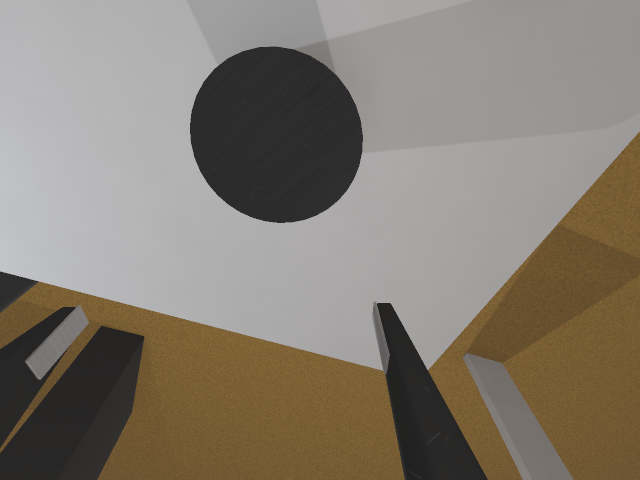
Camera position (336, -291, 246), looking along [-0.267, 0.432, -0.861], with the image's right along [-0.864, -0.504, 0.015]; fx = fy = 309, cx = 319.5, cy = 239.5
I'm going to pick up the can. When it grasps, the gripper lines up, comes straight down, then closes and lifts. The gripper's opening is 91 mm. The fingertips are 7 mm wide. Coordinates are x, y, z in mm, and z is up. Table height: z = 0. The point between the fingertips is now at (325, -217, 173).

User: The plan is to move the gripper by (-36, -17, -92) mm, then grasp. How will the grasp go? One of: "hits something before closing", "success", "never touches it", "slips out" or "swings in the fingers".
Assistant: hits something before closing

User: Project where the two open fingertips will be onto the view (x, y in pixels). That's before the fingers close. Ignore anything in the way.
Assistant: (258, 204) and (415, 202)

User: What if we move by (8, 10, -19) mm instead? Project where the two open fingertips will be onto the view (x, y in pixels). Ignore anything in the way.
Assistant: (87, 288) and (330, 285)

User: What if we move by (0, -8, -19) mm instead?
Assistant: (123, 260) and (377, 257)

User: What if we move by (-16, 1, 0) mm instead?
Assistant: (135, 334) and (409, 330)

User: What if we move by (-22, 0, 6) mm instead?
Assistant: (148, 352) and (432, 347)
